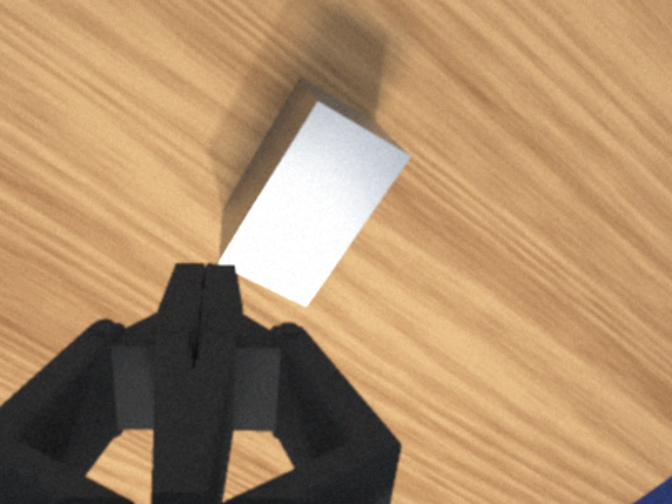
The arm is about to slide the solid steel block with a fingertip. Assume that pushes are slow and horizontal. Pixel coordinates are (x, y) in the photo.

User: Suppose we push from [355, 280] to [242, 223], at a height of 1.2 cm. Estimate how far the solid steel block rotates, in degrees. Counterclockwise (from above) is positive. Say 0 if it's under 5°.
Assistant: -51
